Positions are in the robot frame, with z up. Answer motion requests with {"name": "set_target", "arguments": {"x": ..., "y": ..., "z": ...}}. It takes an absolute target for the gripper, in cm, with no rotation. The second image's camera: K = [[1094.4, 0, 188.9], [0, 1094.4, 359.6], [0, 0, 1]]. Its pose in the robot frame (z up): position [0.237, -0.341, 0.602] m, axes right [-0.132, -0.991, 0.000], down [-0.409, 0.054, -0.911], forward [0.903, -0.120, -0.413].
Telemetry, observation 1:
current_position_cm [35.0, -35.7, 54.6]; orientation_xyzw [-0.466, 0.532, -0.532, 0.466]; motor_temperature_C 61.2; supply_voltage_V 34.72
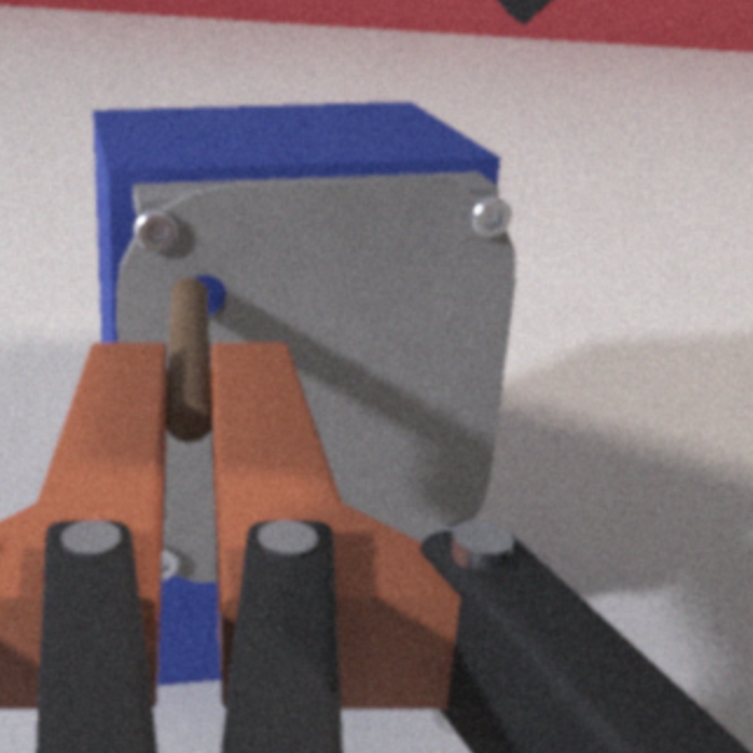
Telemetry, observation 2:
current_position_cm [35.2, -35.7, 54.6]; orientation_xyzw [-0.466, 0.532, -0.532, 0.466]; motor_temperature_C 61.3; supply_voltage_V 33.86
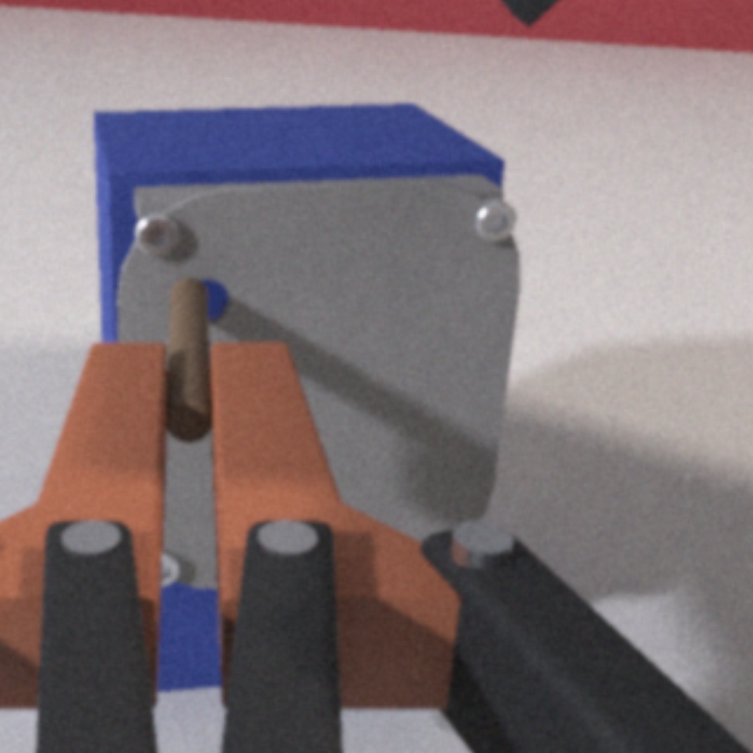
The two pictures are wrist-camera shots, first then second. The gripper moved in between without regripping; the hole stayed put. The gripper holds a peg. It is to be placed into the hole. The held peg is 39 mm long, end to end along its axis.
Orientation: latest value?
[-0.466, 0.532, -0.532, 0.466]

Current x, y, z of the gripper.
[35.2, -35.7, 54.6]
